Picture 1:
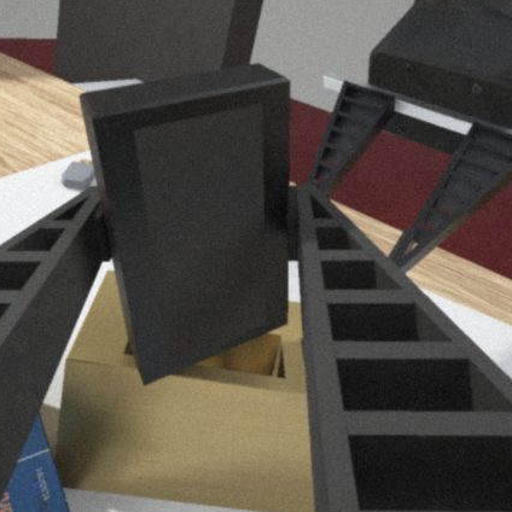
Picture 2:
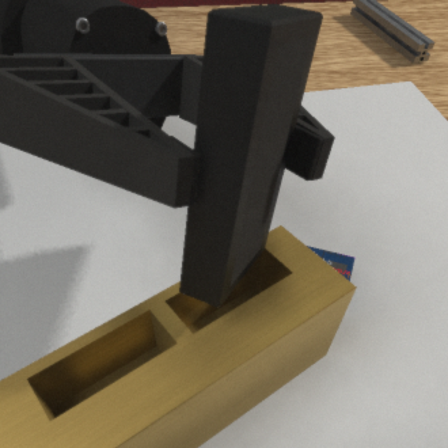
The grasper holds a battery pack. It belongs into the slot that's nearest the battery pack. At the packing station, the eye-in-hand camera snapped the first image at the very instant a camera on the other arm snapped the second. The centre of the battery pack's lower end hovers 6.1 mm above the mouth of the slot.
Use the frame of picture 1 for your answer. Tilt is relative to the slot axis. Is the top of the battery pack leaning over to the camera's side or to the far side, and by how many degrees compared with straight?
To the camera's side, 8 degrees.

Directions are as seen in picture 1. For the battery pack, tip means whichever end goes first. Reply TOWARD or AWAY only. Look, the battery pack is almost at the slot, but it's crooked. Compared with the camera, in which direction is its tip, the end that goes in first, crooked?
AWAY

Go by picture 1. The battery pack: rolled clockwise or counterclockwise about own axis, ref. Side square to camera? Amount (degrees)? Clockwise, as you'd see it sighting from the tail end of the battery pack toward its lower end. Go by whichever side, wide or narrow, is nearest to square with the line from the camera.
19 degrees counterclockwise

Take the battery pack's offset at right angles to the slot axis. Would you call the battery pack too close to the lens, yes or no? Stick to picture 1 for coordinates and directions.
Yes

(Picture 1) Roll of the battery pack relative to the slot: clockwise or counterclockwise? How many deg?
27 degrees counterclockwise

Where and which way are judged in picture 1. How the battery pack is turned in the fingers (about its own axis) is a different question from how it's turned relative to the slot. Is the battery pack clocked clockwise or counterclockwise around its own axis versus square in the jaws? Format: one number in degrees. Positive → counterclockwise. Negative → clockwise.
+29

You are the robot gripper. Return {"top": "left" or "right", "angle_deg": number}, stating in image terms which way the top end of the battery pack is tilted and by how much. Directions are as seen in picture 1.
{"top": "left", "angle_deg": 13}

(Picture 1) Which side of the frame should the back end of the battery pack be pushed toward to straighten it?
Right

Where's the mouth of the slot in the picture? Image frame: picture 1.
(208, 343)

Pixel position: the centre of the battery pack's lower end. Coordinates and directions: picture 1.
(210, 336)

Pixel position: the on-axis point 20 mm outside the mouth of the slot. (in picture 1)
(220, 292)

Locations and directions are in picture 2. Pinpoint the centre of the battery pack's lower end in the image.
(225, 270)

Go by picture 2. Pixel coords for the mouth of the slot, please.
(230, 286)

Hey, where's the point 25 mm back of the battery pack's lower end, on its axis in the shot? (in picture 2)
(236, 210)

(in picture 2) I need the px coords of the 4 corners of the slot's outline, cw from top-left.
(164, 301), (262, 245), (293, 272), (193, 334)

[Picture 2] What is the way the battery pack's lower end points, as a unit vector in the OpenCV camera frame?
[-0.12, 0.74, 0.67]

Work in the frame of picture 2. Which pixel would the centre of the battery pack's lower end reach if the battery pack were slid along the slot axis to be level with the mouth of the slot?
(224, 280)

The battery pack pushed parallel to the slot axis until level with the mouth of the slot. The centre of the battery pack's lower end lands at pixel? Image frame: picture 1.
(207, 352)

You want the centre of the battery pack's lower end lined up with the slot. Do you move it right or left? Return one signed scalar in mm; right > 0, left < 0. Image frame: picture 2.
+2.3
